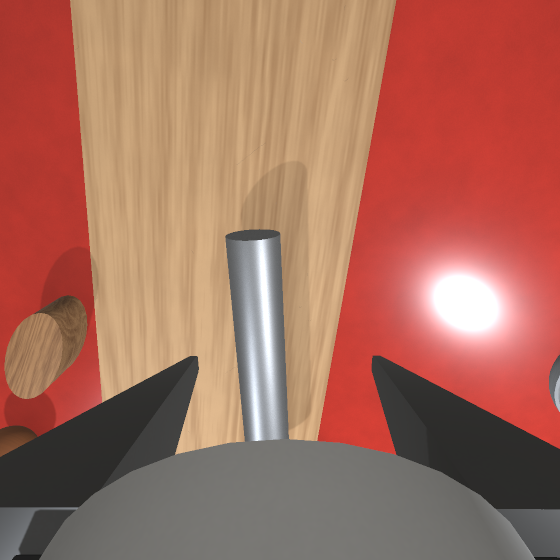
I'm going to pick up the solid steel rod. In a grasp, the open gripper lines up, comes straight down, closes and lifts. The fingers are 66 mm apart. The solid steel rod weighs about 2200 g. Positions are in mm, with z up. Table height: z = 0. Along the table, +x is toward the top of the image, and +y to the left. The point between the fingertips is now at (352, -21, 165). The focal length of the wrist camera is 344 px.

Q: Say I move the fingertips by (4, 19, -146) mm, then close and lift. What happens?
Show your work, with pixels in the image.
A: Open fingertips: (218, 253) and (302, 252)
Their height above the table: 19 mm
Way in: clear.
The fingers overlap it by 23 mm from their tips.
Width at the pads: 41 mm
Once gripped, the pads press on it head-on.
Weight: about 2200 g
Center of mass: (261, 356), 91 mm horizontally from the middle of where it's gripped
That's more twist than the pads can resist.
Answer: It swings in the fingers, since they grip too far from its center of mass.
